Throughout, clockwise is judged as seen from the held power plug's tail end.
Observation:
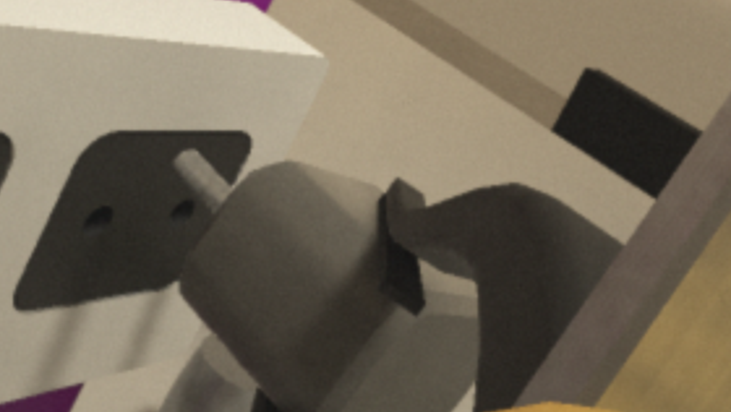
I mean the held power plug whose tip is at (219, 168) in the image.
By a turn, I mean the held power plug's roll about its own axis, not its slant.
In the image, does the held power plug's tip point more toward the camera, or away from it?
away
